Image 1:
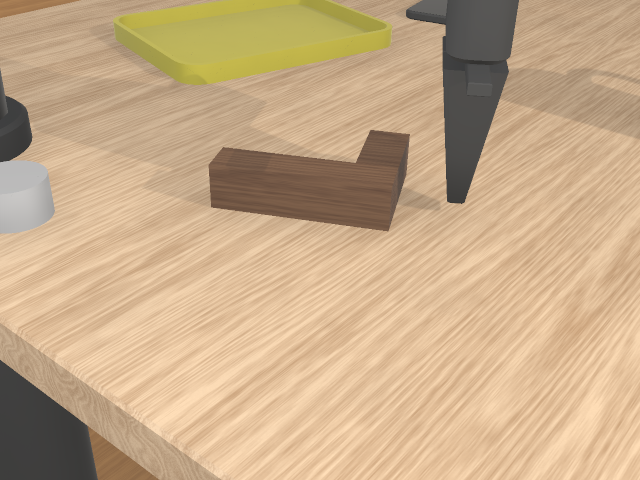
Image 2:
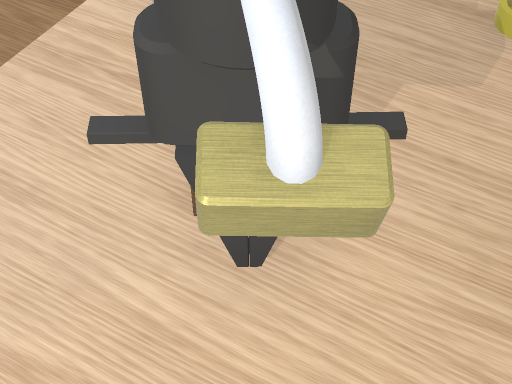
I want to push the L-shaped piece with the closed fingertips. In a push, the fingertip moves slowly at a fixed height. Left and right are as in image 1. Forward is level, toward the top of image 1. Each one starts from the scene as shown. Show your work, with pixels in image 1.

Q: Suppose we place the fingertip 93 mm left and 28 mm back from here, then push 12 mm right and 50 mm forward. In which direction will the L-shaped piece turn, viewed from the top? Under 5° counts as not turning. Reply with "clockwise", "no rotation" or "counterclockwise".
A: Center of mass: (329, 181)
Path: (283, 221) to (307, 177)
Looking along the push, its line passes 15 mm left of the center of mass.
Pushing on the left turns it clockwise.
Answer: clockwise

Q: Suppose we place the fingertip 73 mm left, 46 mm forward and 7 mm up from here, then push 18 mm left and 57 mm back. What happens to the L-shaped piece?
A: Center of mass: (329, 181)
Path: (322, 149) to (288, 194)
Looking along the push, its line passes 15 mm right of the center of mass.
Pushing on the right turns it counterclockwise.
Answer: It slides, and turns counterclockwise by about 25° (seen from above).

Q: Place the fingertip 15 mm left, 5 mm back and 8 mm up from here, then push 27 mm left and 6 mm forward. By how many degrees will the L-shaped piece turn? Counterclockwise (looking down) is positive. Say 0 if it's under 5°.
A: Center of mass: (329, 181)
Path: (430, 189) to (379, 183)
The line of the push goes through the center of mass.
That leaves almost no lever to turn it.
Answer: 0

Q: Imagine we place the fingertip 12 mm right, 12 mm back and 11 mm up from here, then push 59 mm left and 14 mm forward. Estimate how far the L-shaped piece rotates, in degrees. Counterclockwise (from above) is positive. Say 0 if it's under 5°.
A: Center of mass: (329, 181)
Path: (484, 191) to (371, 177)
The line of the push goes through the center of mass.
That leaves almost no lever to turn it.
Answer: 0

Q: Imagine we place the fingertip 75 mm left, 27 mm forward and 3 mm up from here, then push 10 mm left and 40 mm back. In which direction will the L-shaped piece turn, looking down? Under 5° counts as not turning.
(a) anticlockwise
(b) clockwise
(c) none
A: Center of mass: (329, 181)
Path: (319, 170) to (301, 204)
Looking along the push, its line passes 10 mm right of the center of mass.
Pushing on the right turns it counterclockwise.
Answer: a

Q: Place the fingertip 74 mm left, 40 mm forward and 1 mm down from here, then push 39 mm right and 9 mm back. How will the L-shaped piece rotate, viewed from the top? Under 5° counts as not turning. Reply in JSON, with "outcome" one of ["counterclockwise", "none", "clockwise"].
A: Center of mass: (329, 181)
Path: (320, 167) to (386, 175)
Looking along the push, its line passes 30 mm left of the center of mass.
Pushing on the left turns it clockwise.
Answer: {"outcome": "clockwise"}
